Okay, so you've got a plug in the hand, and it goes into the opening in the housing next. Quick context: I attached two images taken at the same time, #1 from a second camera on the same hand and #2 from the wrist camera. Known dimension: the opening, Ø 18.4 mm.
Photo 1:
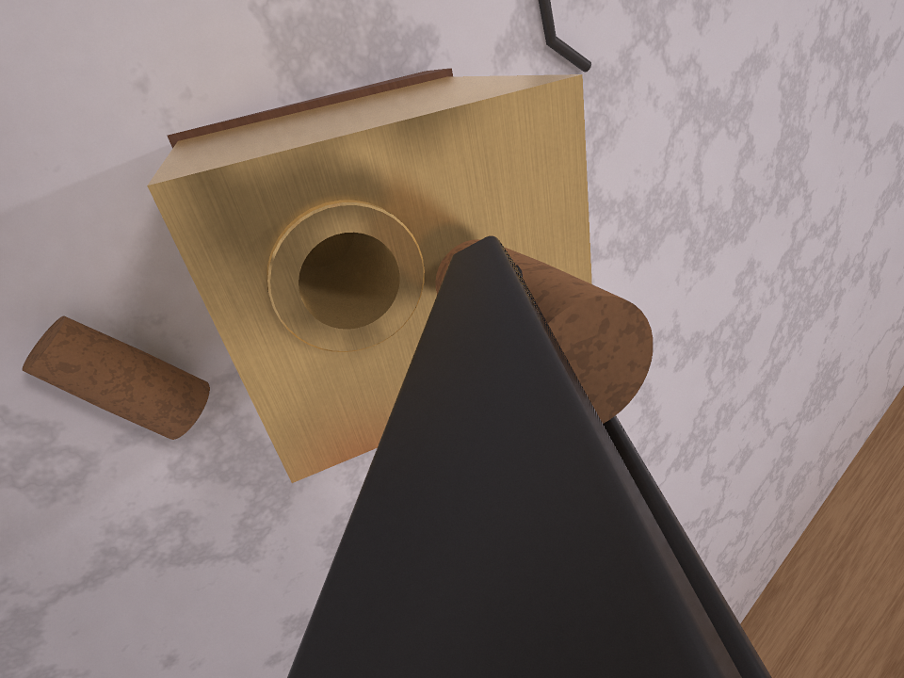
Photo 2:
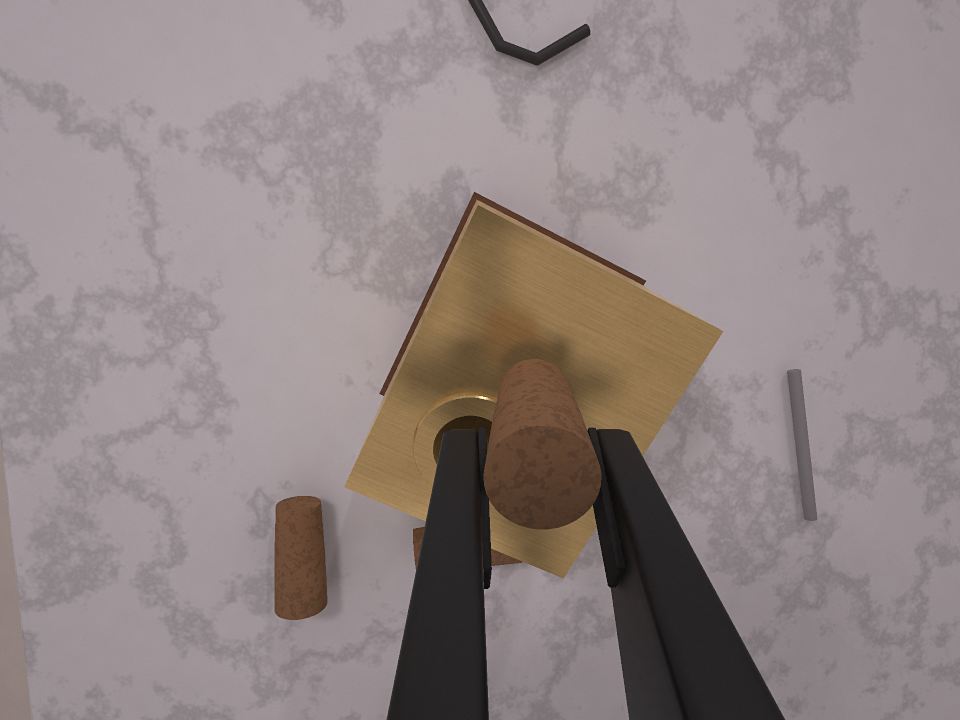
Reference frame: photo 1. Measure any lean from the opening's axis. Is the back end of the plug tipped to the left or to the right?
left

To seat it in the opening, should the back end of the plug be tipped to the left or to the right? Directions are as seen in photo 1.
right

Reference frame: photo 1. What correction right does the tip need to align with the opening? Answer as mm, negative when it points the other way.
-22

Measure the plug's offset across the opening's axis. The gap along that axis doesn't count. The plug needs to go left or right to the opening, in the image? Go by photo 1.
Left

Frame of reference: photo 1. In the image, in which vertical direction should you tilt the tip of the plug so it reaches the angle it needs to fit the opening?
Up

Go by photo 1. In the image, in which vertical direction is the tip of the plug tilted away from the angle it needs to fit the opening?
Down
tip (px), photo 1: [474, 280]
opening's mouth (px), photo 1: [351, 282]
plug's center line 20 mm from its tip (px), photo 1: [521, 316]
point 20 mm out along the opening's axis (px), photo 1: [379, 326]
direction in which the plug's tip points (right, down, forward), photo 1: [-0.33, -0.38, 0.87]
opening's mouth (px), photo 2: [470, 450]
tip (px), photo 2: [534, 391]
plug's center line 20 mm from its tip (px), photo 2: [537, 428]
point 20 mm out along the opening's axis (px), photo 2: [469, 494]
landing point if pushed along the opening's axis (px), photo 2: [531, 384]
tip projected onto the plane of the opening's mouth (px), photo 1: [464, 272]

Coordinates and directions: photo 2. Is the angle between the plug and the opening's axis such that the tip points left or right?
right

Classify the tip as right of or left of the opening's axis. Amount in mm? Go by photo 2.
16 mm right

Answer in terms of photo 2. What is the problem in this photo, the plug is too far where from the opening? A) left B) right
B

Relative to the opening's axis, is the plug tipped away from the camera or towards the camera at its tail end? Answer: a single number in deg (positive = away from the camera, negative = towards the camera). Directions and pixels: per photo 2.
0
